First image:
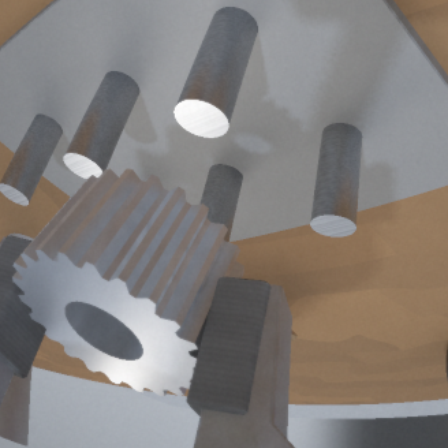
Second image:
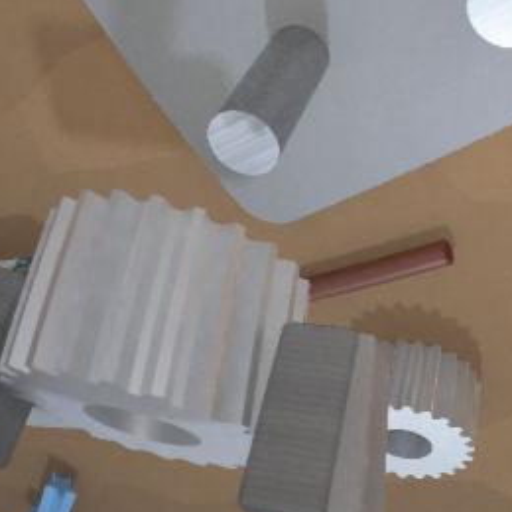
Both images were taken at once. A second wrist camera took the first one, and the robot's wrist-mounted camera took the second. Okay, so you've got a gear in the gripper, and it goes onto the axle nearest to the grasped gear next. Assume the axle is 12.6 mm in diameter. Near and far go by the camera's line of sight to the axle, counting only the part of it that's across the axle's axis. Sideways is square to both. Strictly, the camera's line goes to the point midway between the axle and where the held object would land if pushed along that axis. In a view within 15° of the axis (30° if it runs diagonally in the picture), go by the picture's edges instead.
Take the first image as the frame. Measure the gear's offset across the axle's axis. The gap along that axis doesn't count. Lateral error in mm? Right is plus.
-1.1 mm
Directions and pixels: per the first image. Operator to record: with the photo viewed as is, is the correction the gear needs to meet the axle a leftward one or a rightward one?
Rightward
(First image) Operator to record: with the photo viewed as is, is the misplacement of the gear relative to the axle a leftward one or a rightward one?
Leftward
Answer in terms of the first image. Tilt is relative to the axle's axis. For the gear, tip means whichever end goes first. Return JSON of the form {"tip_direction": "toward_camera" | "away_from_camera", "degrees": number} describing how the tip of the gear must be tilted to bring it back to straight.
{"tip_direction": "toward_camera", "degrees": 16}
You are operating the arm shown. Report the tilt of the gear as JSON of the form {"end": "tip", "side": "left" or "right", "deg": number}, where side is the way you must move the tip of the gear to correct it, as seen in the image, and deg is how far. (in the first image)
{"end": "tip", "side": "left", "deg": 12}
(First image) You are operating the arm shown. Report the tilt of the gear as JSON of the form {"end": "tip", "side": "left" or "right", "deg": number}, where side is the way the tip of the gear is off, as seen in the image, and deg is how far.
{"end": "tip", "side": "right", "deg": 12}
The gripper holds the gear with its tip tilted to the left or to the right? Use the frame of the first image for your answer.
The tip is tilted to the right.
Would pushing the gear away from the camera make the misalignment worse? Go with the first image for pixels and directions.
Yes
